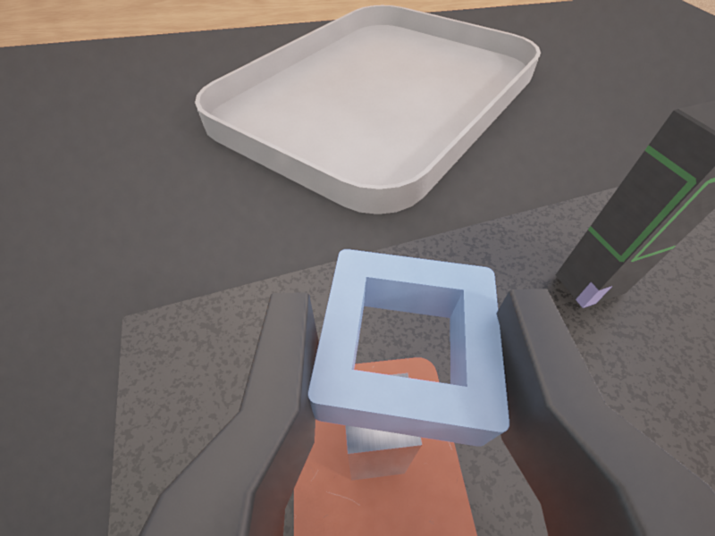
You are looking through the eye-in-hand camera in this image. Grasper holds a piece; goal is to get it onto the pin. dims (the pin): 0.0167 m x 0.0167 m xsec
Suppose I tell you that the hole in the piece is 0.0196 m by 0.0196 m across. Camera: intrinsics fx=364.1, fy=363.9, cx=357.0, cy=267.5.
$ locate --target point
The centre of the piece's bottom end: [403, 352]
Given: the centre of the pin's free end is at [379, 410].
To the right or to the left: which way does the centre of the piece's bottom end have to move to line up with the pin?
Left
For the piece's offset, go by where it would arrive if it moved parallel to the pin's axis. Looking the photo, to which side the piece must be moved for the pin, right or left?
Left
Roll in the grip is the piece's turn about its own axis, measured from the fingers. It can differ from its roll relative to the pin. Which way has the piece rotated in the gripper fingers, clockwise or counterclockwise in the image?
Clockwise
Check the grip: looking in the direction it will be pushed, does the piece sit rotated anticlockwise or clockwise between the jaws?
It sits rotated clockwise between the jaws.
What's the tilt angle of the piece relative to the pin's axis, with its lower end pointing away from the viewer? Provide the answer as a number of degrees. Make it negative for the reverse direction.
1
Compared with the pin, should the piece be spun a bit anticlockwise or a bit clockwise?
anticlockwise
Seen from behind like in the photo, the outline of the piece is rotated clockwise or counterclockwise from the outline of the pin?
clockwise
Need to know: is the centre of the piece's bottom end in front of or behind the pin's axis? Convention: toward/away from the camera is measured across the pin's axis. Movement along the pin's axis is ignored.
Behind
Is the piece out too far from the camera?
Yes
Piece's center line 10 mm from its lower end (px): [410, 330]
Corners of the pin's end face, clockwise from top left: [341, 380], [407, 372], [422, 444], [347, 453]
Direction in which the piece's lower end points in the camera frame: [-0.03, 0.59, 0.81]
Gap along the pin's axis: 17.1 mm
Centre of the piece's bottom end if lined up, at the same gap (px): [383, 385]
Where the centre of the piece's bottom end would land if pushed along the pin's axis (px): [397, 381]
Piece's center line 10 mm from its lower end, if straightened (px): [408, 329]
